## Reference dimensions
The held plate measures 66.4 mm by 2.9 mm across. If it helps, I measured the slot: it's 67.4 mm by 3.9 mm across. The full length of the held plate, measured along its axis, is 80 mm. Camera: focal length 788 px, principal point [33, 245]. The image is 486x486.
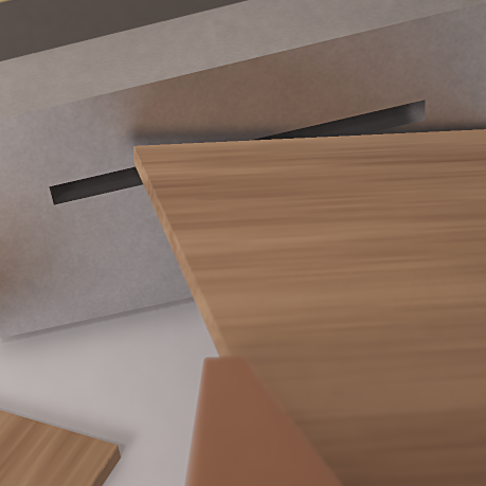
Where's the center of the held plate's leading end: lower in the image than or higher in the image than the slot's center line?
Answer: higher
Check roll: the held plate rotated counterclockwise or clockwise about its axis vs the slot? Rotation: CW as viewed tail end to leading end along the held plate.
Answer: clockwise
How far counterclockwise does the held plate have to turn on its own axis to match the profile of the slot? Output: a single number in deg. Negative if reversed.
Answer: +12
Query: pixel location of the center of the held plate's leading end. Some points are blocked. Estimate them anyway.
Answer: [320, 144]
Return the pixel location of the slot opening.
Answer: [234, 153]
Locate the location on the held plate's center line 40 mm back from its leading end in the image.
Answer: [436, 260]
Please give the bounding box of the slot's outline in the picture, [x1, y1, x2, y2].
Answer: [49, 99, 425, 205]
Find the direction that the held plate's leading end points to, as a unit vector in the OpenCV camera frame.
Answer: [-0.07, -0.49, 0.87]
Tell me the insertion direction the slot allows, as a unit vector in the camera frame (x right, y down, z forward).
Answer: [-0.03, -0.49, 0.87]
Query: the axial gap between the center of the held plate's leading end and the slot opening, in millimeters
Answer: 2.3 mm
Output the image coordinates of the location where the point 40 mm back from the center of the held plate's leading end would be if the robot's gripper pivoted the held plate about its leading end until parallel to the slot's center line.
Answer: [426, 260]
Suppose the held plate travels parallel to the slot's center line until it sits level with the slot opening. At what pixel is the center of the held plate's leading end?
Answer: [316, 139]
